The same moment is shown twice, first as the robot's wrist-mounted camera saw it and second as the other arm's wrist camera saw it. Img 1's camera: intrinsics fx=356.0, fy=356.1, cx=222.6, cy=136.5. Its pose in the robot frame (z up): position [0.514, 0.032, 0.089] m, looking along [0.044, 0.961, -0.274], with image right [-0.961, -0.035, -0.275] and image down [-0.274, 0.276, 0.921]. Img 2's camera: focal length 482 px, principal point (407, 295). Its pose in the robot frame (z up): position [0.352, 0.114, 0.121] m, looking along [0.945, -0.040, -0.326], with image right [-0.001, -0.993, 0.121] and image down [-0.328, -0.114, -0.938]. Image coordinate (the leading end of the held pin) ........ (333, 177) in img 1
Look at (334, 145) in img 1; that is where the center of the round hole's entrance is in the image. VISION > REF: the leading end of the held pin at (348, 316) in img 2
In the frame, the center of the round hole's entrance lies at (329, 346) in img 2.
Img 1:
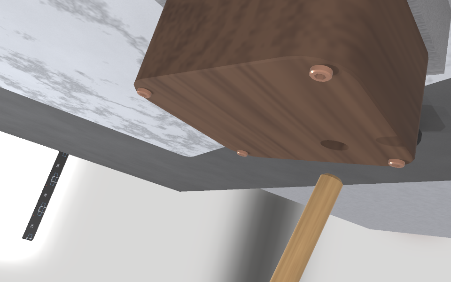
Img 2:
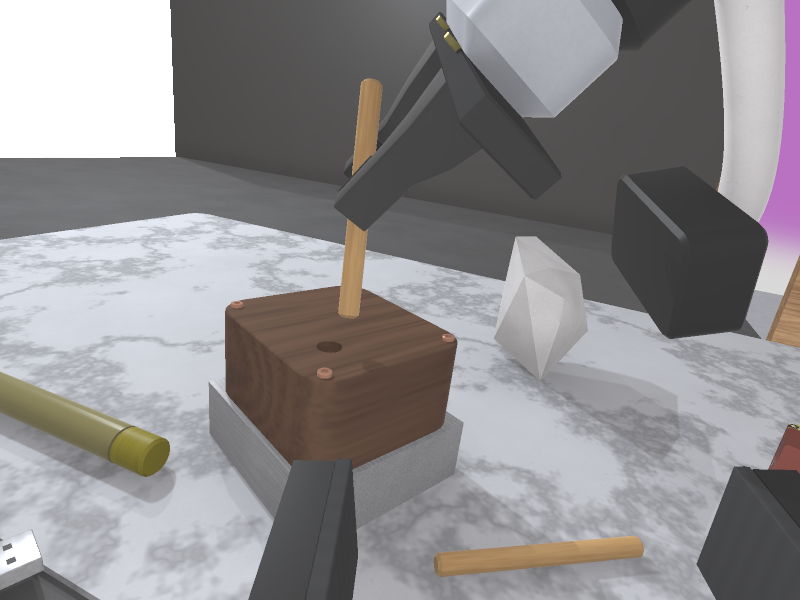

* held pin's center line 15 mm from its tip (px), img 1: (309, 228)
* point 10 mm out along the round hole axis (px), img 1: (327, 178)
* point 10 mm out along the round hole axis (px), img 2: (331, 316)
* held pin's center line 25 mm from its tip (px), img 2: (356, 233)
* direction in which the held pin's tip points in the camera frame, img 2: [-0.11, 0.99, 0.11]
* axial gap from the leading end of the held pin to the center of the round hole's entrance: 10.5 mm
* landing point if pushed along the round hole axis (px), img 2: (345, 348)
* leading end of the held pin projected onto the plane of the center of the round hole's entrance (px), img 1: (340, 140)
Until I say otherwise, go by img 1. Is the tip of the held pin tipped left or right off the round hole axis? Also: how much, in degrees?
12° right
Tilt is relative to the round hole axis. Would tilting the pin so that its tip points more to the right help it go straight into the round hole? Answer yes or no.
no
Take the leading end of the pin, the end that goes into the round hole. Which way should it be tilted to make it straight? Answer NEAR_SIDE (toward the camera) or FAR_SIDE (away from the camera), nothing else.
NEAR_SIDE
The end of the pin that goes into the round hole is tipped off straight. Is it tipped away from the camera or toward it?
away
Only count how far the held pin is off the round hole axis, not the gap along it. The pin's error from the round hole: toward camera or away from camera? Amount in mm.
Toward camera, 4.8 mm.
